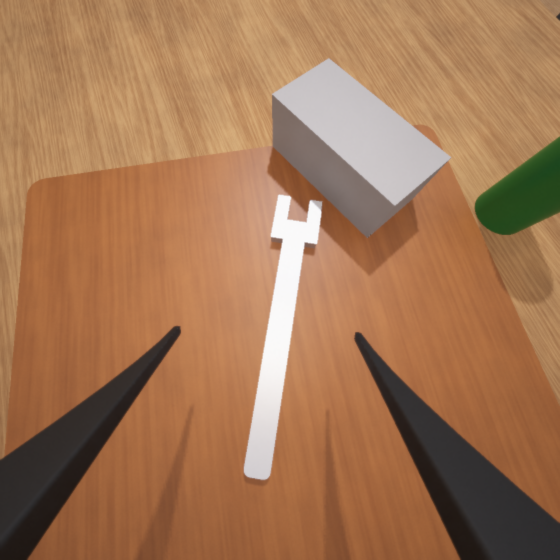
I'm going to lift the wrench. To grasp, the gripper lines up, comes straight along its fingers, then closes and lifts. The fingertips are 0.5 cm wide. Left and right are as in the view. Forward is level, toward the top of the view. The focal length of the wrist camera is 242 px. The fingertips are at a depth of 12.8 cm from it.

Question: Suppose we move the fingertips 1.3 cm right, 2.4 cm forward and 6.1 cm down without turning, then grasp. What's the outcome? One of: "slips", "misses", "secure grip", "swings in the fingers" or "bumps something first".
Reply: secure grip
